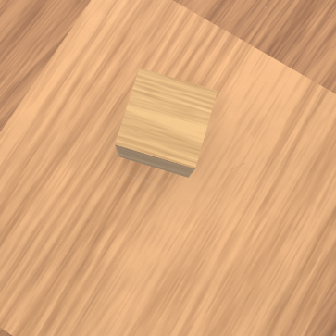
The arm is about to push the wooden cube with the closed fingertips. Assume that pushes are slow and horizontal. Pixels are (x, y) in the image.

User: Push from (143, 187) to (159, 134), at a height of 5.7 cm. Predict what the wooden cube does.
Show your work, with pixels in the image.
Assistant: In the image, it goes mostly up.
The center of mass is at (165, 125). Projected to the push's height, it's at (166, 119).
The push's line passes through the center of mass.
Pushing up, through the center of mass, slides it with almost no turn.
Answer: It slides along with almost no turn.
